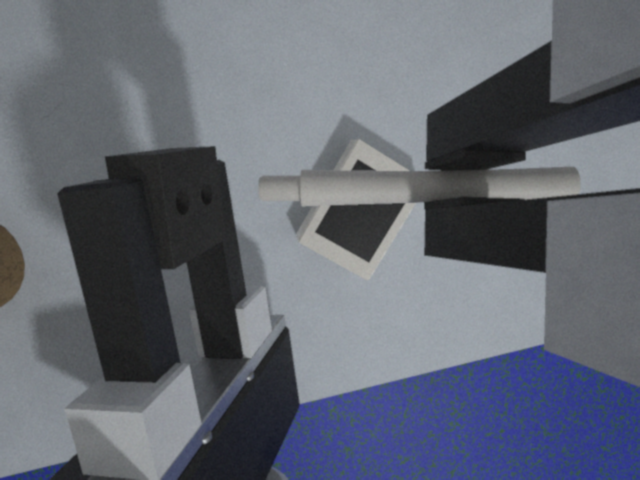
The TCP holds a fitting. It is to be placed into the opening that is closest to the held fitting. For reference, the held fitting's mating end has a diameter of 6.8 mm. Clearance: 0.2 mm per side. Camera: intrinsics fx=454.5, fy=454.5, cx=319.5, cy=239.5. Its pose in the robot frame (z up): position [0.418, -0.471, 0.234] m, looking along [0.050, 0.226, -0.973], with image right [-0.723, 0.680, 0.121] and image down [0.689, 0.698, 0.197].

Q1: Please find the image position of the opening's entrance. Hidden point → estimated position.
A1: (182, 202)
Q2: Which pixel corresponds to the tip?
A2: (260, 188)
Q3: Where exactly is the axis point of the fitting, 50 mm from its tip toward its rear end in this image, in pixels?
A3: (448, 186)
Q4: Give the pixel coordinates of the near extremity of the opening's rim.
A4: (175, 202)
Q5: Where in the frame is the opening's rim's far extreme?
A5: (189, 202)
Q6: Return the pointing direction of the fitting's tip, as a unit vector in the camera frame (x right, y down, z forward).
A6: [-1.00, 0.01, 0.03]
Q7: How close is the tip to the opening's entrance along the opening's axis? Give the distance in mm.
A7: 23.4 mm
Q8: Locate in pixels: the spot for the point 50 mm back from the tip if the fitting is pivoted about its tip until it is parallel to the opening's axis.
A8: (454, 184)
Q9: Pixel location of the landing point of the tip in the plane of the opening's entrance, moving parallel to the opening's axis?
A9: (181, 190)
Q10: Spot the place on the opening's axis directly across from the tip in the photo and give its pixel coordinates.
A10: (260, 201)
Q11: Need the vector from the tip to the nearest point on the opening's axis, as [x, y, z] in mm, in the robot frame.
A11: [2.3, 2.6, 0.2]
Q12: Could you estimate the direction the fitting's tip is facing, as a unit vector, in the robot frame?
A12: [0.73, -0.67, -0.15]
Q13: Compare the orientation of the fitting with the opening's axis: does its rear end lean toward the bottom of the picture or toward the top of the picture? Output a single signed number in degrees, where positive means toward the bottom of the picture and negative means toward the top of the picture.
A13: 0
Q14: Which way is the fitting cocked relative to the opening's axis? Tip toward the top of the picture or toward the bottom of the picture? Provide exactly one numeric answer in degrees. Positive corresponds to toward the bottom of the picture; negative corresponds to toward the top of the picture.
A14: 0
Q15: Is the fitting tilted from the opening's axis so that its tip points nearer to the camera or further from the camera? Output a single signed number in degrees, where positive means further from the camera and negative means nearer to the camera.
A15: -12
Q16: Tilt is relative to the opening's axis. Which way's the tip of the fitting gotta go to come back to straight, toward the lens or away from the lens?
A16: Away
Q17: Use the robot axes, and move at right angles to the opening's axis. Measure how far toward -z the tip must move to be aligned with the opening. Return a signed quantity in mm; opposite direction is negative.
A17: -0.2
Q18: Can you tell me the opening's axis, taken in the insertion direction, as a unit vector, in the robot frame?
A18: [0.71, -0.61, -0.35]
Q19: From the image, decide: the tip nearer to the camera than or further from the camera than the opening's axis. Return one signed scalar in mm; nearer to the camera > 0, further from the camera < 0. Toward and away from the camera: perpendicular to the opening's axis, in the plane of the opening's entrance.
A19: 0.2
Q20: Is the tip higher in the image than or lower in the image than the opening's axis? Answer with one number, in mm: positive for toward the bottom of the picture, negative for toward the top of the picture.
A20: -3.5
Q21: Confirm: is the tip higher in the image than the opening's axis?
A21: Yes
